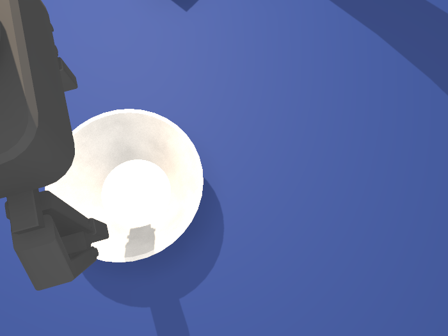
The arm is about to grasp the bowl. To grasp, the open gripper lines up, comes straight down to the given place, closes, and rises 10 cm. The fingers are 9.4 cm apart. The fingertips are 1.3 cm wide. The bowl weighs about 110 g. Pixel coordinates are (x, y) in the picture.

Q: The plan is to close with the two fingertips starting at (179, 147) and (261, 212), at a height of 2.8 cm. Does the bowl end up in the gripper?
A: No.
